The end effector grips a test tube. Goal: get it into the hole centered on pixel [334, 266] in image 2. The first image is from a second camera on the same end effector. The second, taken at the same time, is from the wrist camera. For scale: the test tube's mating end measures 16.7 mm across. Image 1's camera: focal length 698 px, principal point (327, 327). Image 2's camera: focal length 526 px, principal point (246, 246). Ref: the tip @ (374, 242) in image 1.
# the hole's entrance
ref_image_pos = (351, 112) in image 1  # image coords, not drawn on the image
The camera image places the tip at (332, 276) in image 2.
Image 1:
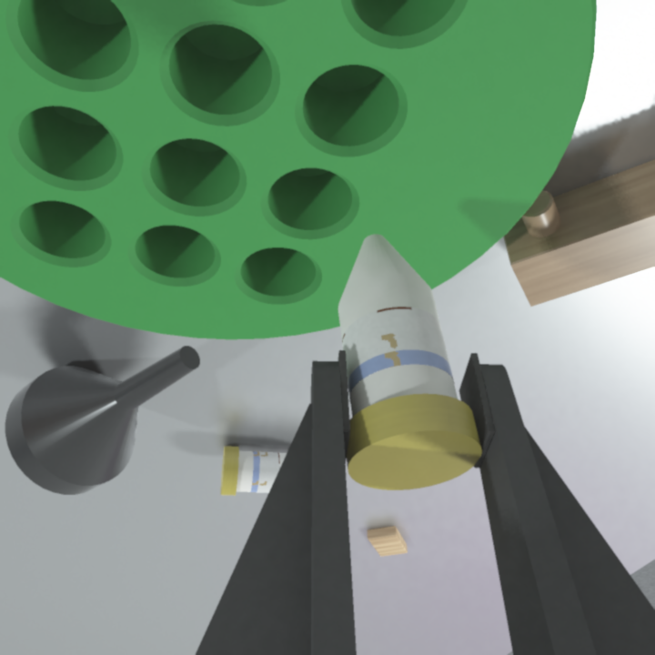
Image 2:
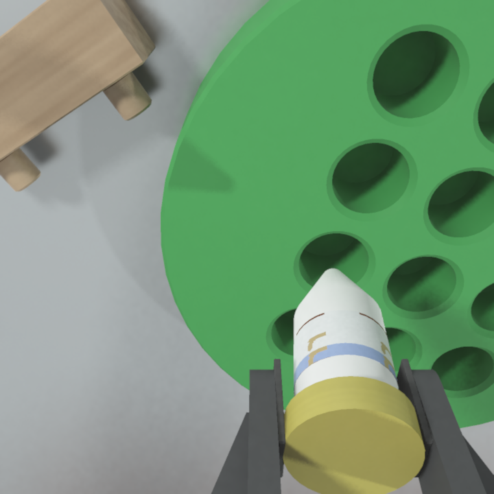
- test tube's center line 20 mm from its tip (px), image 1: (390, 328)
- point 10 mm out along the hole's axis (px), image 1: (354, 146)
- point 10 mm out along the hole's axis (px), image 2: (339, 289)
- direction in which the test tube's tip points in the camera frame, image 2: [0.07, -0.53, 0.85]
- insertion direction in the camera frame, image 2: [0.02, -0.53, 0.85]
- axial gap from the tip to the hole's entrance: 22.2 mm
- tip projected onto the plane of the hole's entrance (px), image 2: (322, 226)
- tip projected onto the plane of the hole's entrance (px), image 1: (365, 162)
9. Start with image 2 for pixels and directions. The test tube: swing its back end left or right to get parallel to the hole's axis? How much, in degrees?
3° right
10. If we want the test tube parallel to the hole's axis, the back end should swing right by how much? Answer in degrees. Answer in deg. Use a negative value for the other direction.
3
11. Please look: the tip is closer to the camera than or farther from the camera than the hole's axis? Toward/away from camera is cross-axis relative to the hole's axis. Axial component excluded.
closer
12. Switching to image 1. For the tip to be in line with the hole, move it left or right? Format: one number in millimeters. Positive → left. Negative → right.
1.9
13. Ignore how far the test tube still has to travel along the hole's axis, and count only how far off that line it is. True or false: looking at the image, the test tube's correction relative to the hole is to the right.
False
